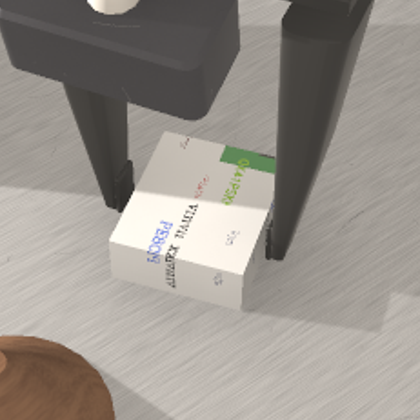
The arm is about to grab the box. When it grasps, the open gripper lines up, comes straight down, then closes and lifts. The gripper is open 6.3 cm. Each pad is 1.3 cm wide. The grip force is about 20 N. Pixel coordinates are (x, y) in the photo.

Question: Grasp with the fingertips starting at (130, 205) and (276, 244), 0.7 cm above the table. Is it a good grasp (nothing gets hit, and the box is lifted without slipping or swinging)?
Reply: Yes
